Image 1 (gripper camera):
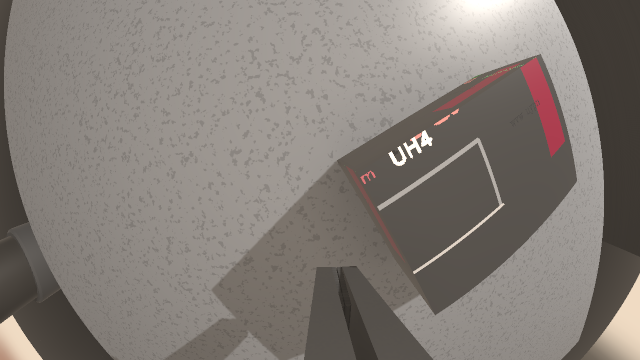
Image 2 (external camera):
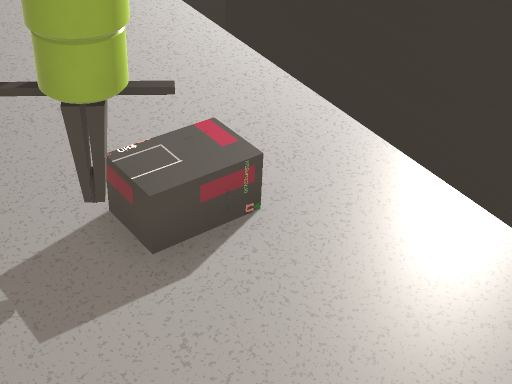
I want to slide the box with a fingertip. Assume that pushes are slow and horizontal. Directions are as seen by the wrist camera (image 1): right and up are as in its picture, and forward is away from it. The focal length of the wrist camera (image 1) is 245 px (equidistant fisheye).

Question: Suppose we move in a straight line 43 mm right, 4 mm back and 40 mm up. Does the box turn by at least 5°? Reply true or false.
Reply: true
